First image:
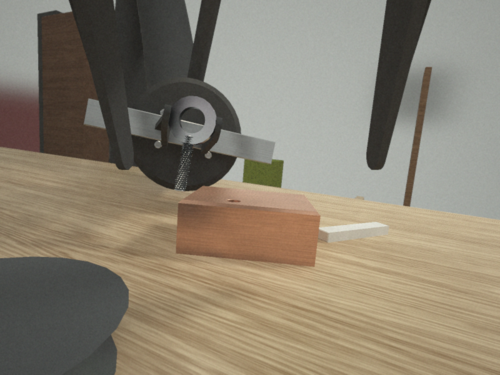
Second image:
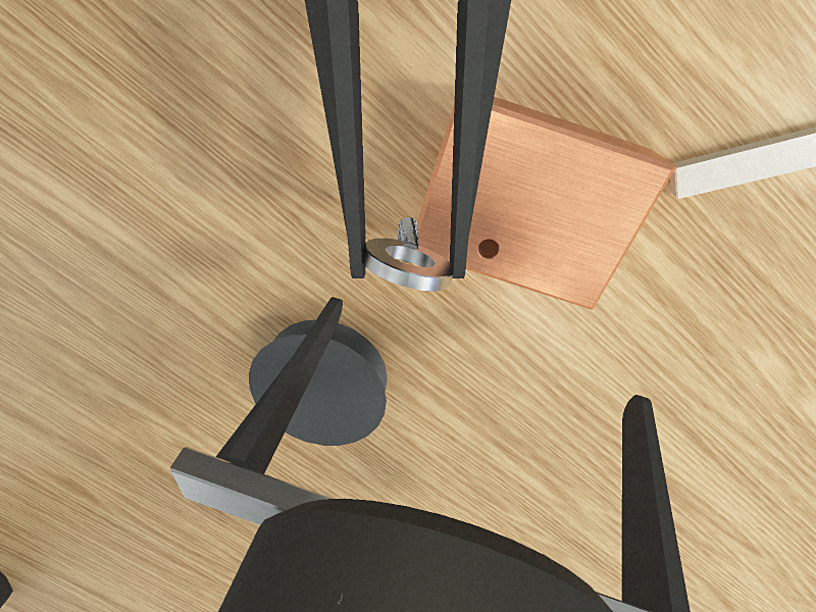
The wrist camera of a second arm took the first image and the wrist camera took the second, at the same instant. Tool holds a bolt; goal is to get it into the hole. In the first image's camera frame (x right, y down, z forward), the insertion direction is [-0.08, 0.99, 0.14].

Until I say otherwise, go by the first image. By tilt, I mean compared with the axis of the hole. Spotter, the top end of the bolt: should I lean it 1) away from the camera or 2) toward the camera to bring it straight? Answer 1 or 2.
2
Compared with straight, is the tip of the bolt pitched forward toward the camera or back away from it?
The tip is pitched forward toward the camera.
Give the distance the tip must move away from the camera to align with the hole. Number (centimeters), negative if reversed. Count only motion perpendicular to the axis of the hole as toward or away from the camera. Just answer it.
-0.49
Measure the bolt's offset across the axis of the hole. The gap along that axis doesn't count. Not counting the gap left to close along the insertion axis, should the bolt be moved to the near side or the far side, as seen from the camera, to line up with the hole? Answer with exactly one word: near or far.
near
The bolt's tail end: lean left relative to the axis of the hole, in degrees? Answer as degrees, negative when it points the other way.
-7.3
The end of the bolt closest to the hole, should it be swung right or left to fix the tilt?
It should be swung right.
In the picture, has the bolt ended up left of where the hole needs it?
Yes
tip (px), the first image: [179, 190]
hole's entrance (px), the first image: [233, 200]
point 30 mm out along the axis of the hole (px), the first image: [238, 138]
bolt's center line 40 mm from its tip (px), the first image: [194, 109]
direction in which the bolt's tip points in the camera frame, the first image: [-0.19, 0.98, 0.03]
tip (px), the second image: [408, 225]
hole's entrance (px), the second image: [488, 249]
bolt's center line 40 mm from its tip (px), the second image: [408, 270]
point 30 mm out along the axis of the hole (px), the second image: [489, 292]
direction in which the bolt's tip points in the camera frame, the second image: [0.00, -0.42, 0.91]
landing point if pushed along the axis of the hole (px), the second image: [409, 223]
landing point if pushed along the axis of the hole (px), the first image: [179, 195]
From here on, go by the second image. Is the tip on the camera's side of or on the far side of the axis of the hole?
camera's side
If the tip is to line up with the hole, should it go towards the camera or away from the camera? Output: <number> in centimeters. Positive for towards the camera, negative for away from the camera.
-0.45
